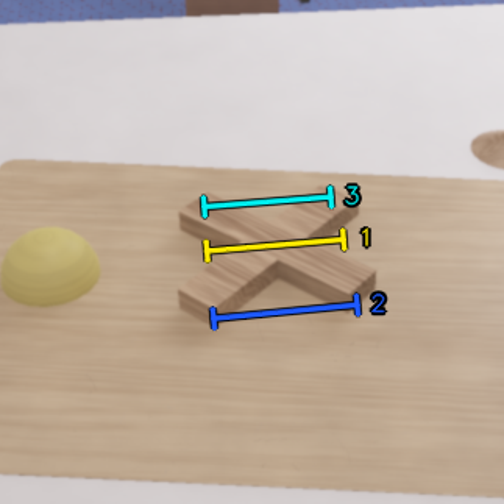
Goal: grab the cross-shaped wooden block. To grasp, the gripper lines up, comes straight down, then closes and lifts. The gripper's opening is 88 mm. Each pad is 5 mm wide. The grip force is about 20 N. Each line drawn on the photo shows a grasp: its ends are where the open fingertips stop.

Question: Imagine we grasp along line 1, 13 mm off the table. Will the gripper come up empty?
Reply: No.
